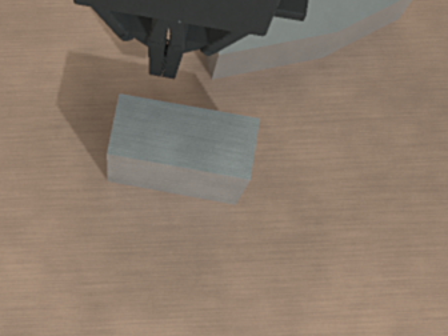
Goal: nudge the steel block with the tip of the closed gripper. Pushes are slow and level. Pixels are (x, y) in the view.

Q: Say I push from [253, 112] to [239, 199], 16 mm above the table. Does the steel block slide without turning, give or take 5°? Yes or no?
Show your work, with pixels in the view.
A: In the view, it goes mostly down.
The center of mass is at [179, 151]. Projected to the push's height, it's at [178, 156].
The push's line passes right of the center of mass.
Pushing down, right of the center of mass, turns it clockwise.
Answer: No
